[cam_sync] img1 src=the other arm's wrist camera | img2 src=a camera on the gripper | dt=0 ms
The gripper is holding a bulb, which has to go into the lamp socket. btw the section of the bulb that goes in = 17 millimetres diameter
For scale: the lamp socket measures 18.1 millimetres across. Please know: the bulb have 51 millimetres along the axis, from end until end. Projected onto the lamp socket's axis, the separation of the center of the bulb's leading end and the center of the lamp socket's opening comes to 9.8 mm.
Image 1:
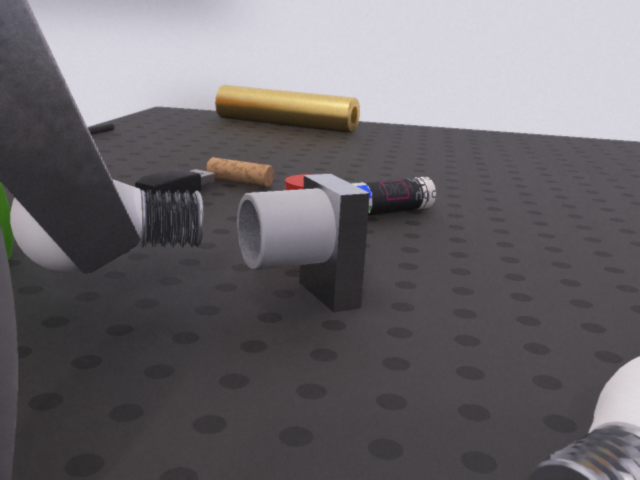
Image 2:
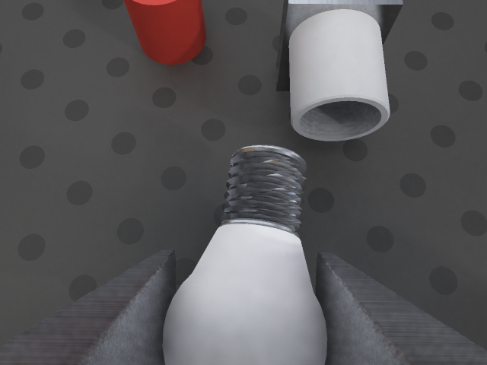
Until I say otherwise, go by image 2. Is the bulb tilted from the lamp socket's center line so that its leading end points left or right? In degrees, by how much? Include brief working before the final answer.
Leading end at (269, 161)
30 mm back along its center line: (249, 302)
If it were straight, that would be at (269, 304)
The difference has a component of 19.3 px left
At about 5.16 px/mm, that's 19.3 / 5.16 = 3.7 mm
Its rear end leans asin(3.7 / 30) = 7° that way, so its leading end points right
Final answer: 7° right
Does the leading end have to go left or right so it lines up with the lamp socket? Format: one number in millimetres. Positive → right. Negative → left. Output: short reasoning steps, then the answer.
Leading end at (269, 161), lamp socket at (339, 121)
Gap along the axis ≈ 9.8 mm
Pushed straight in, it lands at (268, 120)
Its miss has a component of 70.3 px left
Scale that way ≈ 4.48 px/mm
Offset = 70.3 / 4.48 = 15.7 mm
Final answer: 15.7
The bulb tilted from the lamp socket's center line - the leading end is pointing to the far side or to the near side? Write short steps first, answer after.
If it were straight, the bulb would be seen about 68° from end-on
It's seen about 65° from end-on
Its rear end leans 68 - 65 = 3° to the near side, so its leading end points to the far side
Final answer: far side
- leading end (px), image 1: (199, 219)
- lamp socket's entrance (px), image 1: (249, 231)
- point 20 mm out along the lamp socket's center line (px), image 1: (178, 238)
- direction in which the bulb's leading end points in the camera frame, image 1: [0.95, -0.01, 0.31]
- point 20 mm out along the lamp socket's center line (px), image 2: (345, 207)
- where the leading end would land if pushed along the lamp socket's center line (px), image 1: (231, 216)
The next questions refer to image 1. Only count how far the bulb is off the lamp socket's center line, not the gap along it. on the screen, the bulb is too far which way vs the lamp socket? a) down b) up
b
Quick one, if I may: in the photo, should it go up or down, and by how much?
Down, 4.8 mm
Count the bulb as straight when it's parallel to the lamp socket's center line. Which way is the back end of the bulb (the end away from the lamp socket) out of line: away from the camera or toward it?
Away from the camera
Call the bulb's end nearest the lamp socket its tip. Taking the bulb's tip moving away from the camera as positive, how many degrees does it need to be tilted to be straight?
7°
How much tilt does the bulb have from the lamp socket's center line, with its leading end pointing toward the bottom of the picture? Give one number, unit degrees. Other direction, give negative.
5
